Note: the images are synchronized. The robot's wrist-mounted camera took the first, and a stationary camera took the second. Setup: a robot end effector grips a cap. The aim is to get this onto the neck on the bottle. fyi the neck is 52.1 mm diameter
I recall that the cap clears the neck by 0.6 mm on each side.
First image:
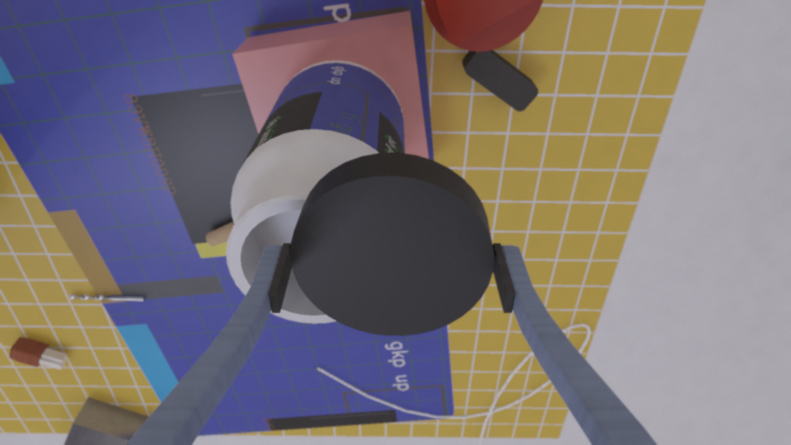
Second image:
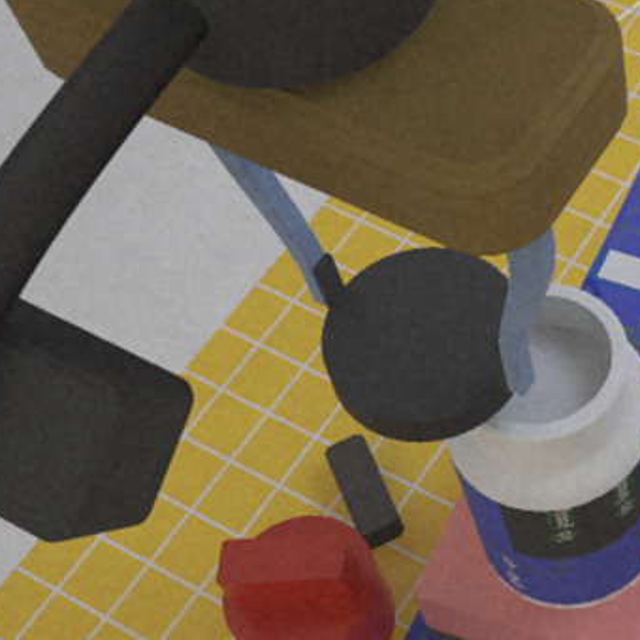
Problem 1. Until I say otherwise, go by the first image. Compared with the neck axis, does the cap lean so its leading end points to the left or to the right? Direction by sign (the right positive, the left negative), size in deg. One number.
3
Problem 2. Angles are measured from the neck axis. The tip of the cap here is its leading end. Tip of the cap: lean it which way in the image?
Left
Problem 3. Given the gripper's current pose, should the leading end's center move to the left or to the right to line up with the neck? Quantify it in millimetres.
left, 24.8 mm
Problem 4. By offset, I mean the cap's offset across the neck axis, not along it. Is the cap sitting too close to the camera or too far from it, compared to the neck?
Too close
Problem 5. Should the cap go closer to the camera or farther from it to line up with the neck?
Farther
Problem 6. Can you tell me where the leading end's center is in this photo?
(393, 237)
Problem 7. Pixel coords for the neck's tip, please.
(308, 266)
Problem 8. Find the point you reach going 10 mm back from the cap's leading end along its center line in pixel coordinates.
(391, 258)
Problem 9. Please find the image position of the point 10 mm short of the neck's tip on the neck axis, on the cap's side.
(303, 287)
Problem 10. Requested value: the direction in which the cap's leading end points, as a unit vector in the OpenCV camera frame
[0.05, -0.57, 0.82]
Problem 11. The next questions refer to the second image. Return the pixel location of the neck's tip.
(538, 357)
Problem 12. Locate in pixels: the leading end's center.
(429, 353)
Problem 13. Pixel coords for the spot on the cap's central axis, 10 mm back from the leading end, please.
(425, 336)
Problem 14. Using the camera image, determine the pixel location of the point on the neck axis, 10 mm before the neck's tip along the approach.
(534, 340)
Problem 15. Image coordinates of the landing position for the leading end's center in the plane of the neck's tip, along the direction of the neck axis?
(431, 359)
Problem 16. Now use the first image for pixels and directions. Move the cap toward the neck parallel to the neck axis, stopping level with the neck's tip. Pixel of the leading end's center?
(393, 230)
